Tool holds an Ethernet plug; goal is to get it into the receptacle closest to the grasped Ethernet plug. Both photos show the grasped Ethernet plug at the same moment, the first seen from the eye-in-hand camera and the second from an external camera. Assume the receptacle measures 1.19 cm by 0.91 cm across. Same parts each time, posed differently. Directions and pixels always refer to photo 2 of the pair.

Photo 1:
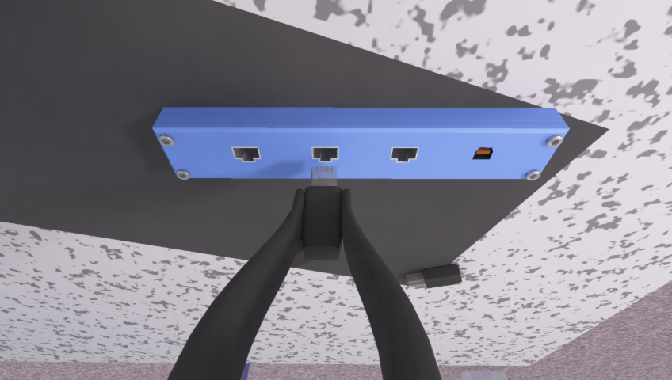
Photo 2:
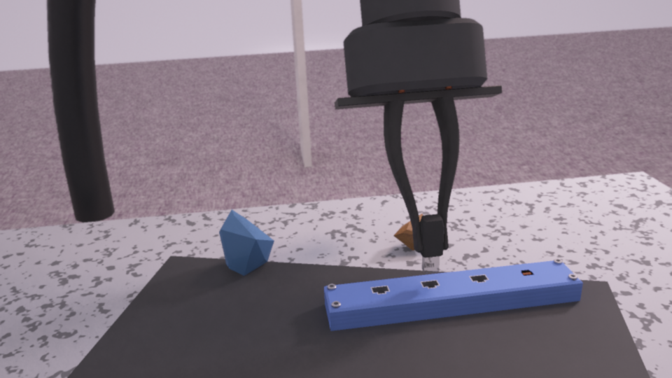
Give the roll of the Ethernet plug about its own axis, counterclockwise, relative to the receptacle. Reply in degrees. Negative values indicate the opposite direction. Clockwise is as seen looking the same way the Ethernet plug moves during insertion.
0

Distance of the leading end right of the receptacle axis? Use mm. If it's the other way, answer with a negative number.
0

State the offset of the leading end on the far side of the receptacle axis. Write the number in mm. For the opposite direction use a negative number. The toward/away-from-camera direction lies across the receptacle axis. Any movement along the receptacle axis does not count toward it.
0

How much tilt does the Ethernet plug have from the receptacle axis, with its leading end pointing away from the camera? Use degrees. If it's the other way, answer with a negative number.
0
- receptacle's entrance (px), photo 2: [430, 283]

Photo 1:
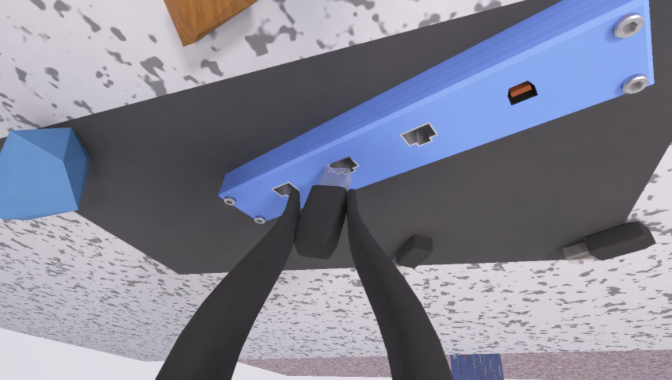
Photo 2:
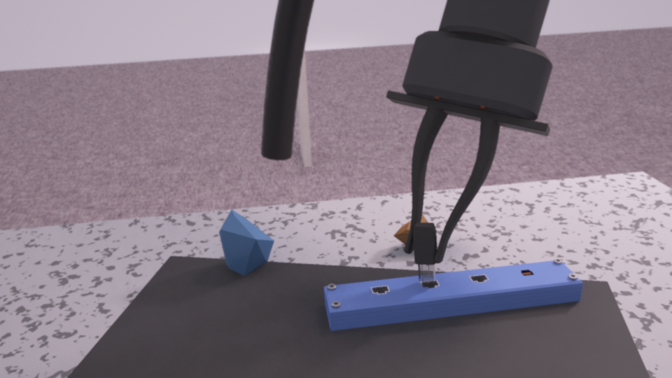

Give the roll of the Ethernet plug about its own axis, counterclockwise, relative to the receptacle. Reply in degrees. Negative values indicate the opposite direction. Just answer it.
-27

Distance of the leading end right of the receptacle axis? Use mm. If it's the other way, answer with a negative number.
-2

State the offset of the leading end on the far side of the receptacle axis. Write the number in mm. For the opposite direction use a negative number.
-1

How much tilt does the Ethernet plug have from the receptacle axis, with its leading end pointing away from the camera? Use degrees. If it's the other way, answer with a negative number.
-10
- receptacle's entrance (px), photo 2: [430, 283]

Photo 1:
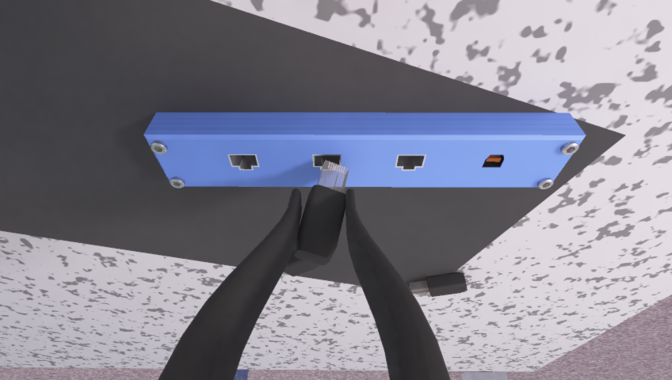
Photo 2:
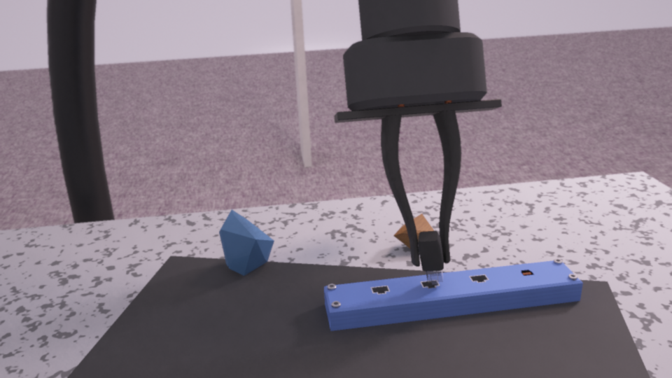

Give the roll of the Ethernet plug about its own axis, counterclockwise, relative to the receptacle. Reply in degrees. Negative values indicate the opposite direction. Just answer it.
-18

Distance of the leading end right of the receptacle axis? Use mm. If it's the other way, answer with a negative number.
4

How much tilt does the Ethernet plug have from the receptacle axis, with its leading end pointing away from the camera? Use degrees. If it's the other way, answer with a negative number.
14
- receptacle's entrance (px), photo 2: [430, 283]

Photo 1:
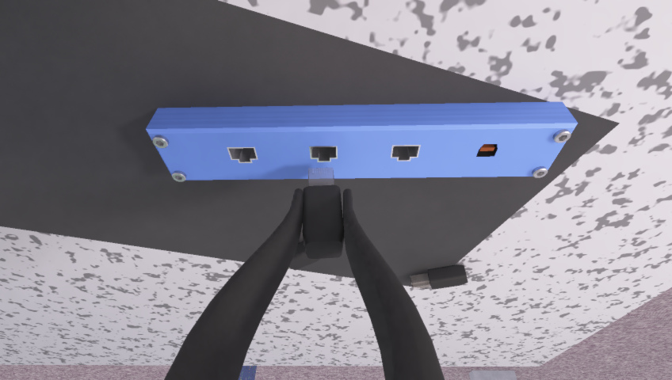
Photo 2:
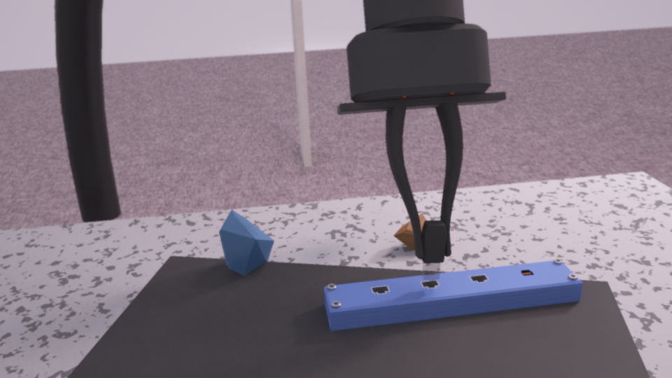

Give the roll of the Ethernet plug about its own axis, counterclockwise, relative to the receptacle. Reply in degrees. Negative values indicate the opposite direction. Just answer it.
-1

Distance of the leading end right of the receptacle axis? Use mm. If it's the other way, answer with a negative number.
0

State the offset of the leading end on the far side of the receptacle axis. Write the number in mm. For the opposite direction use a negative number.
-5

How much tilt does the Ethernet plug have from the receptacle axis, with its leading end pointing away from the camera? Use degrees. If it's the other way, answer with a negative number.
-5
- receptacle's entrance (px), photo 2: [430, 283]

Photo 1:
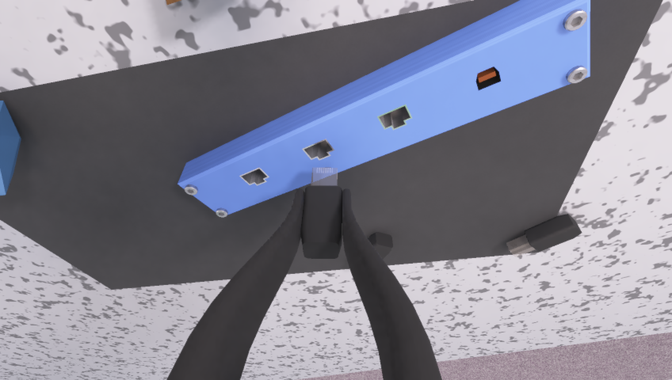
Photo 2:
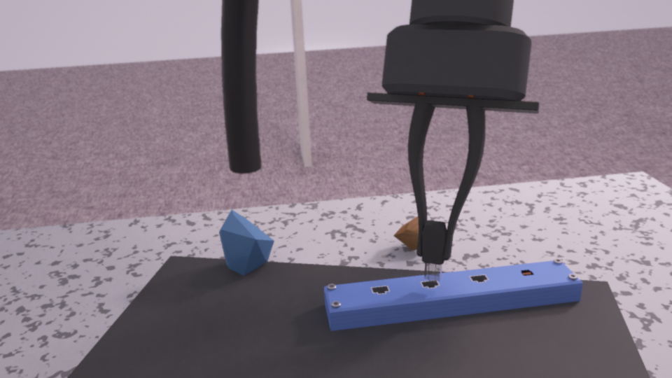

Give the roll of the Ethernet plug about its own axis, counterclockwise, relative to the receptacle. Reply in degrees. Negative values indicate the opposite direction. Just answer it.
-29

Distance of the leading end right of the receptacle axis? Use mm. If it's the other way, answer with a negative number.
2

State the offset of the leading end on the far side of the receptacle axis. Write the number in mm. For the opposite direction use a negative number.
-7

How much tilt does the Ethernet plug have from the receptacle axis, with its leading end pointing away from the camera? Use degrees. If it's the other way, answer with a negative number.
-4
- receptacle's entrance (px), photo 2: [430, 283]
